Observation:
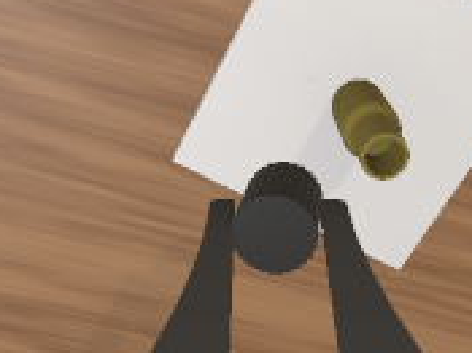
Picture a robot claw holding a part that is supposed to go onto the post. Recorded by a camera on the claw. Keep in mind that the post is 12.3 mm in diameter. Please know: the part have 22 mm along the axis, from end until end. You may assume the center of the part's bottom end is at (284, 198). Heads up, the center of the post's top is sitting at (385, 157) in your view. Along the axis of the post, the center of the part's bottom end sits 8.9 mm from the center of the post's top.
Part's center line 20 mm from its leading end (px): (274, 232)
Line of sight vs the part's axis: 23°
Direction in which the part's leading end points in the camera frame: [0.14, -0.41, 0.90]
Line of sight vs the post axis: 22°
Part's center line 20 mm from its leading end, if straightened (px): (288, 234)
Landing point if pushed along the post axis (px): (282, 184)
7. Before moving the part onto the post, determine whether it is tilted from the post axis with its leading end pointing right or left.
Right
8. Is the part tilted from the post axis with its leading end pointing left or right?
Right
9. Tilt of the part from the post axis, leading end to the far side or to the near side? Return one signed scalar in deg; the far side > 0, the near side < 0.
+3
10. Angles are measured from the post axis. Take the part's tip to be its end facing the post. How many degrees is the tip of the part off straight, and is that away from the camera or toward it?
3°, away from the camera
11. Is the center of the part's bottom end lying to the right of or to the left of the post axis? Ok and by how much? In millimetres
Left, 26 mm
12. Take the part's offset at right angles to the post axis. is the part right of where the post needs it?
no
